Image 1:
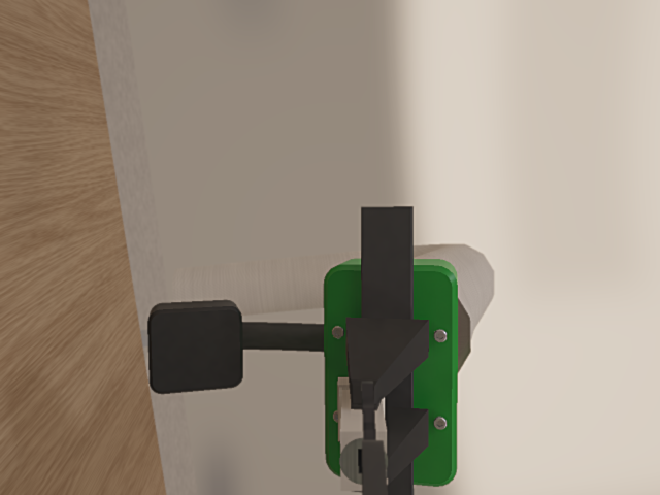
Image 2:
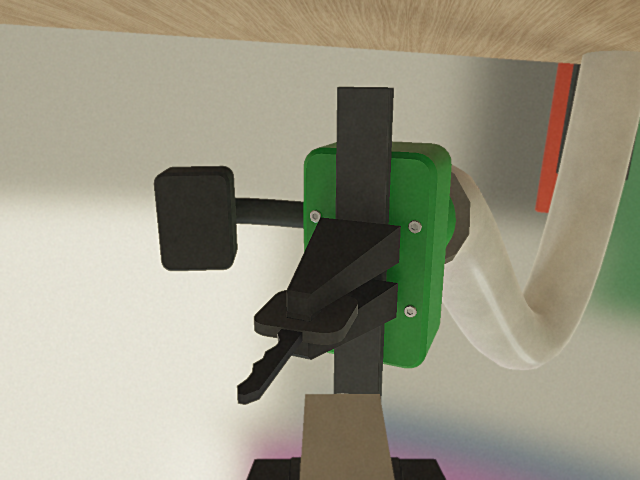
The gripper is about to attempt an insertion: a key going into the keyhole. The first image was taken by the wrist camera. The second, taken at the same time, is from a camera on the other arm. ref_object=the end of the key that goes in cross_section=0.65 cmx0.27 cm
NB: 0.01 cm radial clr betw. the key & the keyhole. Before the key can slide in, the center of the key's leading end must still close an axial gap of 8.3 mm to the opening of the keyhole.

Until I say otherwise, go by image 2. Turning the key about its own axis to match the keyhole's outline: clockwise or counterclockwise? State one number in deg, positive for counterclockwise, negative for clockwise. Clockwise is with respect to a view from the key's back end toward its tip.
0
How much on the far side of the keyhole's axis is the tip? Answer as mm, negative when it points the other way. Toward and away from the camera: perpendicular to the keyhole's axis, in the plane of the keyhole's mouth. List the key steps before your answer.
Image 2: tip at (241, 399), keyhole at (342, 418)
Image 1: tip at (367, 384), keyhole at (363, 461)
Let g be the gap along the axis, d the offset away from image 2's camera, and s the offset to the right in image 2
s ≈ -22.6 mm
In image 2 it looks 5.1 mm out along the axis: 0.58 g - 0.81 d - 0.13 s = 5.1
In image 1 it looks 1.8 mm across the axis (right is positive): 1.0 d + 0.06 s = 1.8
Solving: g = 8.1 mm, d = 3.2 mm
Final answer: 3.2
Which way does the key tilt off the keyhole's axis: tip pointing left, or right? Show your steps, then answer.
Tip at (241, 399)
30 mm back along its center line: (287, 340)
If it were straight, that would be at (256, 338)
The difference has a component of 31.2 px right
At about 3.58 px/mm, that's 31.2 / 3.58 = 8.7 mm
Its back end leans asin(8.7 / 30) = 17° that way, so its tip points left
Final answer: left
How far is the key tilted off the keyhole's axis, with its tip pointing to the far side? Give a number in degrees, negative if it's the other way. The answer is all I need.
2
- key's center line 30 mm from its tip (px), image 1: (371, 474)
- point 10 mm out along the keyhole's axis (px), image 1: (364, 479)
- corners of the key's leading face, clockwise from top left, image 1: (361, 381), (372, 381), (372, 387), (361, 387)
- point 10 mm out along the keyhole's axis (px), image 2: (340, 392)
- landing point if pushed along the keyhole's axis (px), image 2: (235, 421)
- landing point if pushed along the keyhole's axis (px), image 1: (366, 374)
